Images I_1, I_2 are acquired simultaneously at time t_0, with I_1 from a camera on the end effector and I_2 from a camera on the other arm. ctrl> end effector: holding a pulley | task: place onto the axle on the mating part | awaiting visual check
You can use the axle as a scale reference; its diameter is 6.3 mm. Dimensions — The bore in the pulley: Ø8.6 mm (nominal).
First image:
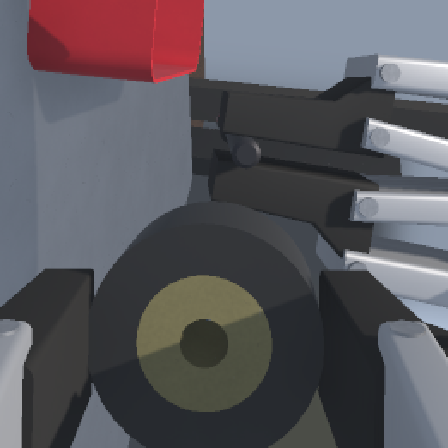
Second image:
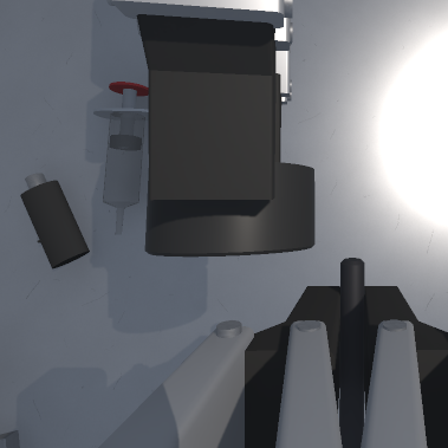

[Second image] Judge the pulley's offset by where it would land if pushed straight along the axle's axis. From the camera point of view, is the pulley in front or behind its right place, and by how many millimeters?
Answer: Behind, 6.3 mm
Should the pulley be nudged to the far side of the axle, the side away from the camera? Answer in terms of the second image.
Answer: No
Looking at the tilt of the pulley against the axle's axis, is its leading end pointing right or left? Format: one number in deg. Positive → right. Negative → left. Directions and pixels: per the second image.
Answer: 0
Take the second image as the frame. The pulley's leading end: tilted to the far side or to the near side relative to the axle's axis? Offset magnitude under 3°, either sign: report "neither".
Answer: Near side
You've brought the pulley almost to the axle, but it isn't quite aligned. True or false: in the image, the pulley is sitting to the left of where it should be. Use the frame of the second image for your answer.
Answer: True
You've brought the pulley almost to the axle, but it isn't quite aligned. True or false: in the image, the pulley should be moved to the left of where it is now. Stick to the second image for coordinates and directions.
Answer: False
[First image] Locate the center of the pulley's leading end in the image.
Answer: (214, 300)
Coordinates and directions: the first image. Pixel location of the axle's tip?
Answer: (246, 154)
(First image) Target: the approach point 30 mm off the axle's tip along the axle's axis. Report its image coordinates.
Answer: (257, 175)
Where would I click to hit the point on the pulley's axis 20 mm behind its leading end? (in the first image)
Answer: (204, 341)
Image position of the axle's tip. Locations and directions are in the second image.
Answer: (352, 259)
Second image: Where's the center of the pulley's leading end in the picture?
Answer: (234, 249)
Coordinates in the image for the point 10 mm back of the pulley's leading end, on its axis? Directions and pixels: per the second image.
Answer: (235, 211)
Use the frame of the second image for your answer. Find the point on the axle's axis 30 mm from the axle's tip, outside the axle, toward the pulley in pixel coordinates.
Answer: (353, 145)
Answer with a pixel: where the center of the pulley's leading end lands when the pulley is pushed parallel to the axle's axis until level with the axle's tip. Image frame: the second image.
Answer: (234, 258)
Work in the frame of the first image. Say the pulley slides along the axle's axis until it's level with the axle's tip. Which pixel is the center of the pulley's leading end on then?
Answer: (213, 296)
